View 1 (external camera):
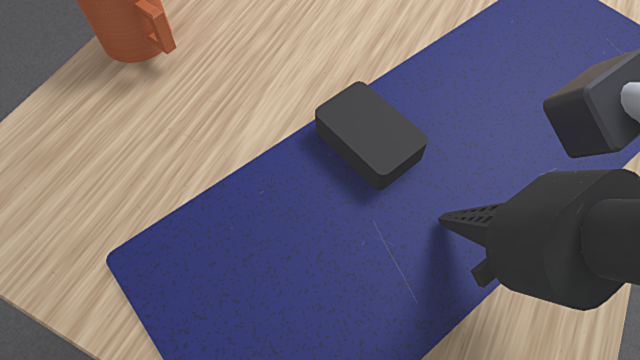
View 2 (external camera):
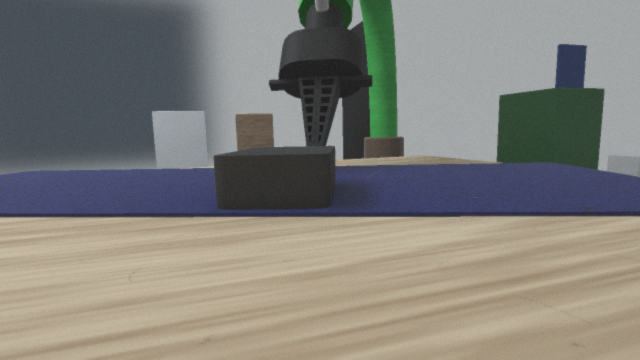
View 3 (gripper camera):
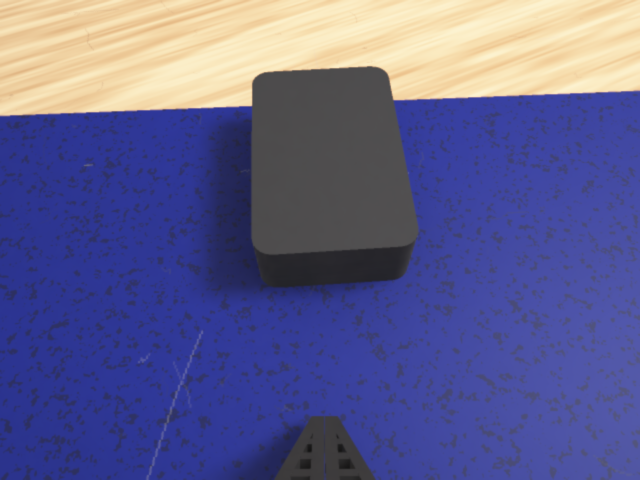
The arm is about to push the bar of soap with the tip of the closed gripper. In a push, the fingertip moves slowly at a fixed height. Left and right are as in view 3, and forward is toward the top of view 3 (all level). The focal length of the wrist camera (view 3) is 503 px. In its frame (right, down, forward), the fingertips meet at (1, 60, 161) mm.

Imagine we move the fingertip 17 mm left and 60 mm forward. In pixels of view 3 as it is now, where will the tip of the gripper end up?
(278, 260)

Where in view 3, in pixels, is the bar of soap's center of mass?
(327, 170)

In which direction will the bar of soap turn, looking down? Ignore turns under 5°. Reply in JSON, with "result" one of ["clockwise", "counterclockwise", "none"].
{"result": "clockwise"}
